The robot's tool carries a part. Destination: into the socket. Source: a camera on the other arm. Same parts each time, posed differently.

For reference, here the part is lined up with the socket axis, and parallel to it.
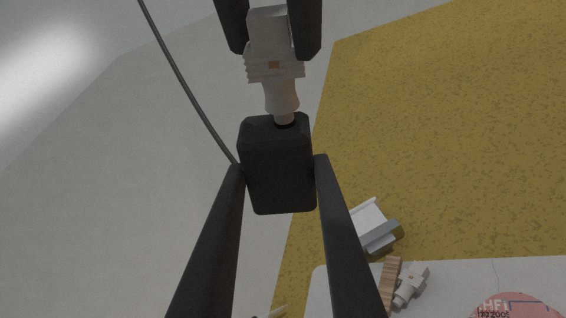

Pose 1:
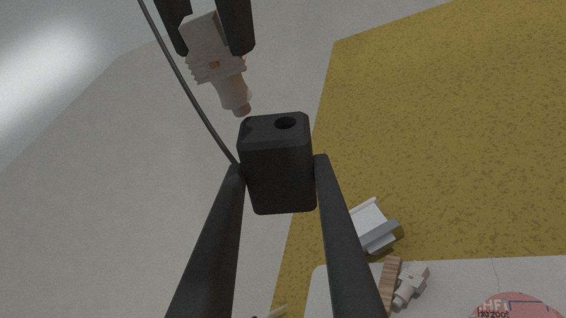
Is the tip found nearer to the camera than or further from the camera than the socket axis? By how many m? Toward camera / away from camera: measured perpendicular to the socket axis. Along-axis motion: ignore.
Further, 0.0144 m

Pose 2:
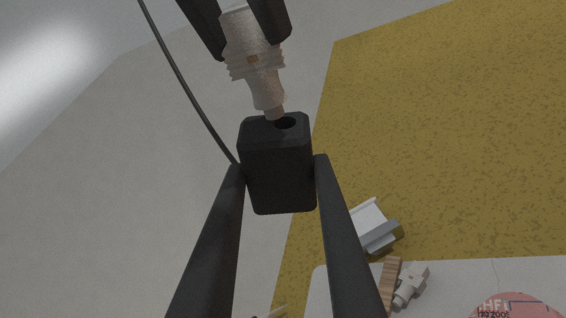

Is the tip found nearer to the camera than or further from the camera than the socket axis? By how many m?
Further, 0.0024 m

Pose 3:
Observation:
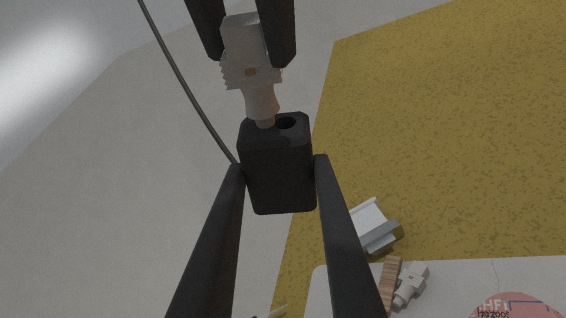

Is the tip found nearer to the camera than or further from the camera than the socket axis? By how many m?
Further, 0.0018 m

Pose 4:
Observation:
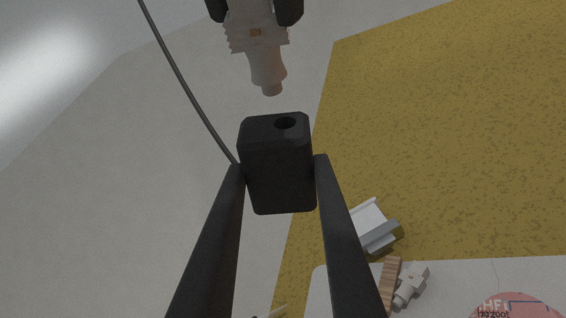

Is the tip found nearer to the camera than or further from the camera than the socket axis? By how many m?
Further, 0.0035 m

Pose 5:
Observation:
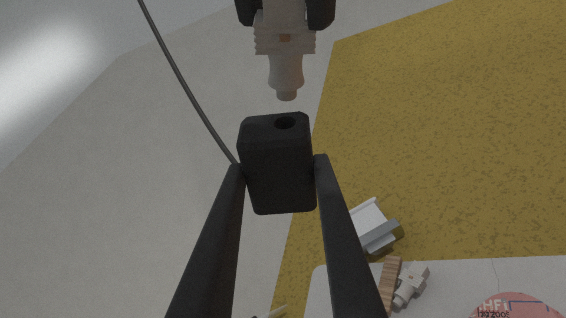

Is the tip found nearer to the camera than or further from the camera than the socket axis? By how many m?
Further, 0.0020 m

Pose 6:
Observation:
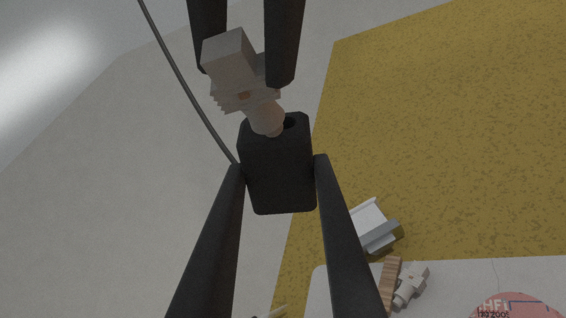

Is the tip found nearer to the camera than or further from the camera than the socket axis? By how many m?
Nearer, 0.0075 m
